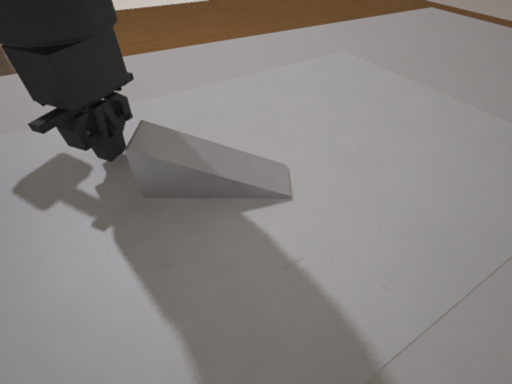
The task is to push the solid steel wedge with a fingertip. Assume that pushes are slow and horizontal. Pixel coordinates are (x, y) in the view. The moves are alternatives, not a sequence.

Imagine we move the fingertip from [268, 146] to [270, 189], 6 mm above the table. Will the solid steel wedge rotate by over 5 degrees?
Yes.

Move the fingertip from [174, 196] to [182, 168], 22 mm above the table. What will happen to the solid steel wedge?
It slides, and turns clockwise by about 20° (seen from above).

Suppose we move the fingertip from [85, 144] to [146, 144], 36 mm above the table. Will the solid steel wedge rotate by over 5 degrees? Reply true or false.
false

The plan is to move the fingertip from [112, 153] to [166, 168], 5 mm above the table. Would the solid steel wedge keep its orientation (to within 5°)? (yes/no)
yes

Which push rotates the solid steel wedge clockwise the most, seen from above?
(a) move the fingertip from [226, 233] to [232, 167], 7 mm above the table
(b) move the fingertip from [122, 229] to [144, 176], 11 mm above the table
(b)
